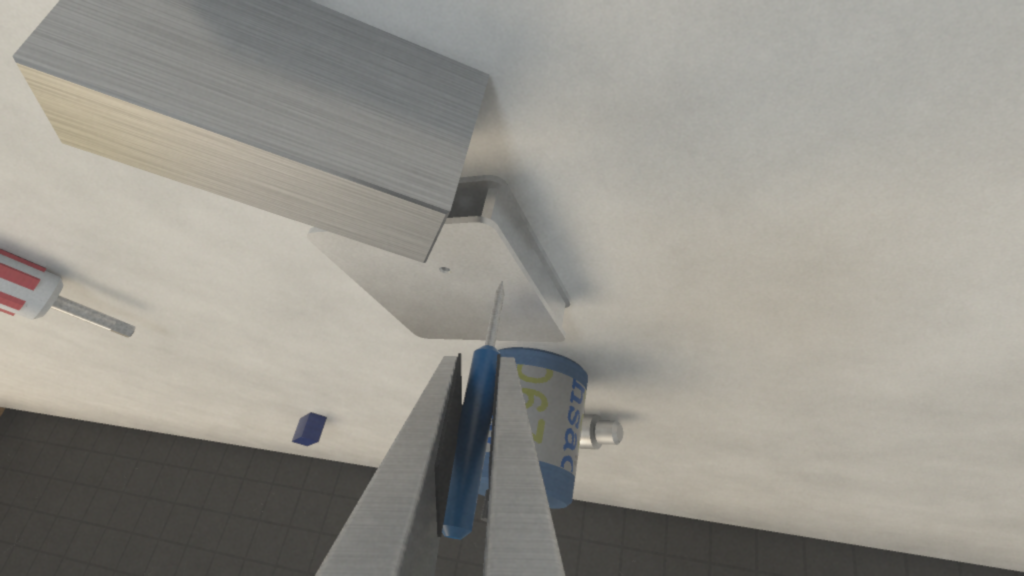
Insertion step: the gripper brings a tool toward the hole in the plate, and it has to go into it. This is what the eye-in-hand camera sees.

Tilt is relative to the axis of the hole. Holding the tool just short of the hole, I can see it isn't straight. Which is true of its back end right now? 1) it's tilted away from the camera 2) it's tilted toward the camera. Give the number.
2
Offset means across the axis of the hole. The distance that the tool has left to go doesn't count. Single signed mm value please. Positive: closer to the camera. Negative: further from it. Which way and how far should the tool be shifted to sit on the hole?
-19.9
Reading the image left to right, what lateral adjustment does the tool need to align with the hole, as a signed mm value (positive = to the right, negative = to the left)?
-16.6 mm
